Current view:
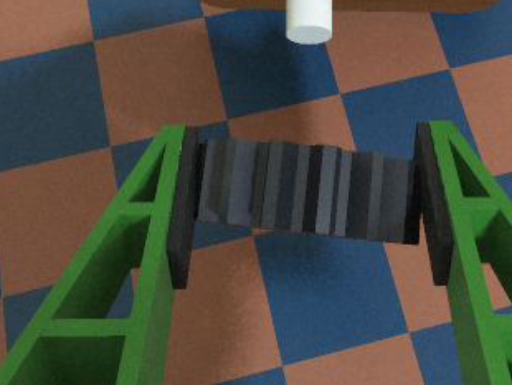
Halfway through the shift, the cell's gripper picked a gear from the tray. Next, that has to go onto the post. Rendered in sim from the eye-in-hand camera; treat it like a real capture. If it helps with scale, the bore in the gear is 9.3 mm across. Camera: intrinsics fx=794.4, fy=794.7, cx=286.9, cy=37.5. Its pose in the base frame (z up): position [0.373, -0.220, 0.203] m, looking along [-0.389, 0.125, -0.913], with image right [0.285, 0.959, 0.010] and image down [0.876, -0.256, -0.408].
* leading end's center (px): (311, 156)
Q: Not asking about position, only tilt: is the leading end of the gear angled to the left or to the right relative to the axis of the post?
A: right
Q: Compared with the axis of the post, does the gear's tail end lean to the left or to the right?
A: left
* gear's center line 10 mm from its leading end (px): (305, 211)
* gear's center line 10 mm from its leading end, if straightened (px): (310, 210)
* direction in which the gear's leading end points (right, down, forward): [0.11, -0.96, 0.24]
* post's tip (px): (309, 34)
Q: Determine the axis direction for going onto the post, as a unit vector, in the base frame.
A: [-0.95, 0.30, 0.00]
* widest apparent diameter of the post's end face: 46 px
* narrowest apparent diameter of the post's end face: 19 px
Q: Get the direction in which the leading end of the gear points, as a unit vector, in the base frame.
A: [-0.91, 0.38, 0.17]
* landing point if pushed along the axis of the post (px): (311, 36)
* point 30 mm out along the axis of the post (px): (308, 185)
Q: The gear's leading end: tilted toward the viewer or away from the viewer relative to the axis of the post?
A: toward
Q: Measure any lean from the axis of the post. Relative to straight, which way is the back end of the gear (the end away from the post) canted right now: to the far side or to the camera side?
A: Far side
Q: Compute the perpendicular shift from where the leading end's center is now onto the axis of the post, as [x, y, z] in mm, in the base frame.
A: [-0.1, -0.5, 0.7]
